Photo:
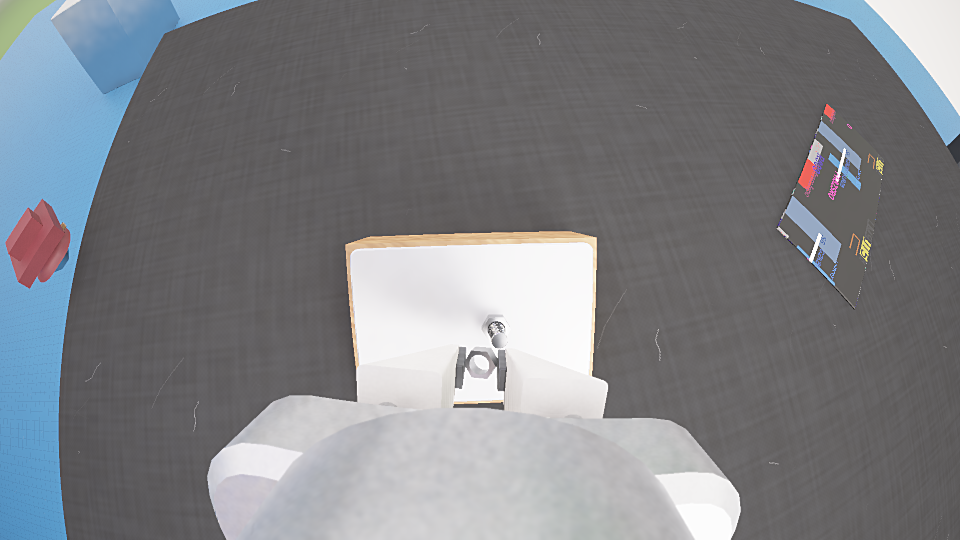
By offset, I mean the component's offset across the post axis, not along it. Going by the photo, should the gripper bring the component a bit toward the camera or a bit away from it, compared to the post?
A bit toward the camera, 4.3 mm.
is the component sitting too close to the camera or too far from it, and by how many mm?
too far from the camera, 4.3 mm
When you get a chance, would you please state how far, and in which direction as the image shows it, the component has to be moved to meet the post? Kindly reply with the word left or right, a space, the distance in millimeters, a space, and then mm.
right 6.6 mm
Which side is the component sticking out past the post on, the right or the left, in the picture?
left
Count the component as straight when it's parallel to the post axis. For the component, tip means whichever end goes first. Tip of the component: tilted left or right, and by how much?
Right by 19.8°
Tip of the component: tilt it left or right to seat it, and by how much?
Left by 19.8°
